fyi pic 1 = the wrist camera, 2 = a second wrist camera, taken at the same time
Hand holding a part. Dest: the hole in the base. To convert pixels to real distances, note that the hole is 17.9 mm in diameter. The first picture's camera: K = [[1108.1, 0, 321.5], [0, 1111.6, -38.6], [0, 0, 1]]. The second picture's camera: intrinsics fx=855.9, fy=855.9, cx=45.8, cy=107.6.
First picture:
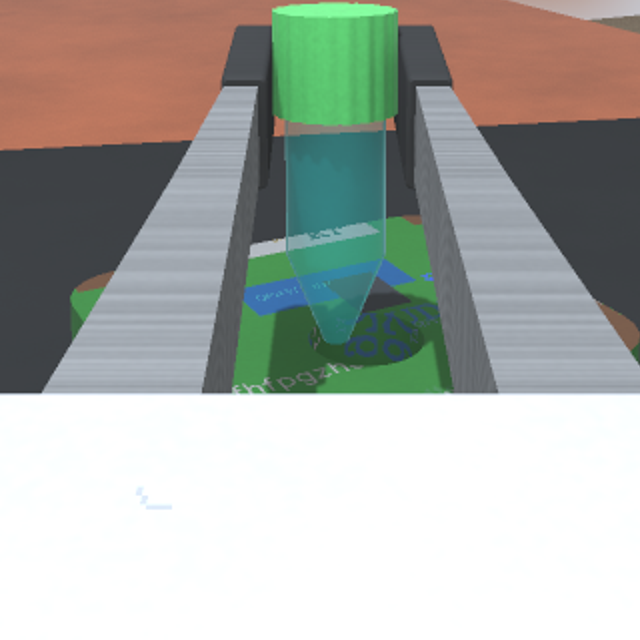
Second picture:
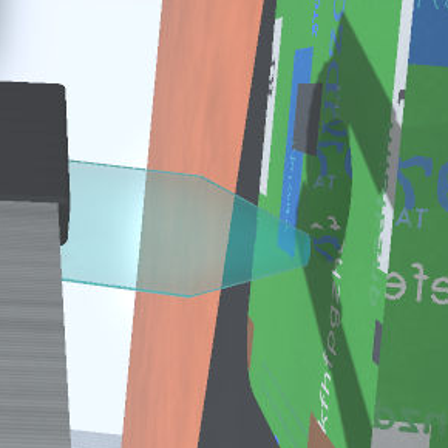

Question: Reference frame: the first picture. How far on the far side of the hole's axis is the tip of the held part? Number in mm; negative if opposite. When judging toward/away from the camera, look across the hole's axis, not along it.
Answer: -6.3
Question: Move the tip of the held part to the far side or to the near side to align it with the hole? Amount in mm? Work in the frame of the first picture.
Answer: far side, 6.3 mm
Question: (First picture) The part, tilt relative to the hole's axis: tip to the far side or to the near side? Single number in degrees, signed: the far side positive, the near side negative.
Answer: -3
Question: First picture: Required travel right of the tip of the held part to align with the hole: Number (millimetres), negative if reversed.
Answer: 4.6
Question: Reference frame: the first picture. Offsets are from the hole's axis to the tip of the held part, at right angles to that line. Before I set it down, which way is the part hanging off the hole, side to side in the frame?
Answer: Left
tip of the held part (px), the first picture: (336, 339)
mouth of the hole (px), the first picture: (366, 338)
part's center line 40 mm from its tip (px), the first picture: (335, 71)
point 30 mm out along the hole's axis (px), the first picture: (366, 148)
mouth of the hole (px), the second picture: (329, 190)
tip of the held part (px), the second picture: (307, 250)
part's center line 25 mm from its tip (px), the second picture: (97, 223)
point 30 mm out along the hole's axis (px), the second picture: (84, 168)
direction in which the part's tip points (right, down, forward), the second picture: [0.99, 0.11, -0.11]
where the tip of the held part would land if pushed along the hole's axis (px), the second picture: (331, 252)
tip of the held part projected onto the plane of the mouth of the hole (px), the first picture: (336, 357)
